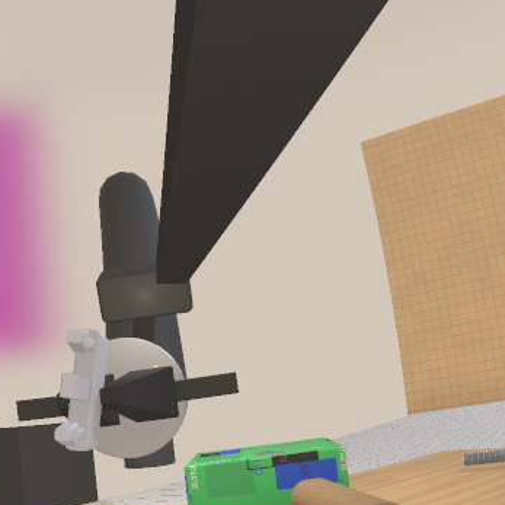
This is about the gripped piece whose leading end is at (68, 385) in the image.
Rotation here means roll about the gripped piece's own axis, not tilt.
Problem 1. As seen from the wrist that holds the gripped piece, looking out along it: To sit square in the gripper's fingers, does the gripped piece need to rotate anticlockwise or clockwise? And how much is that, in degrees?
Clockwise, 13.4 degrees
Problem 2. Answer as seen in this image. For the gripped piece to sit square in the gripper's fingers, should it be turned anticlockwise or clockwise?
Anticlockwise
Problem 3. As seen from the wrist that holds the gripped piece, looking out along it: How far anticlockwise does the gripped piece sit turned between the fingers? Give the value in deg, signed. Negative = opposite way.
13.4
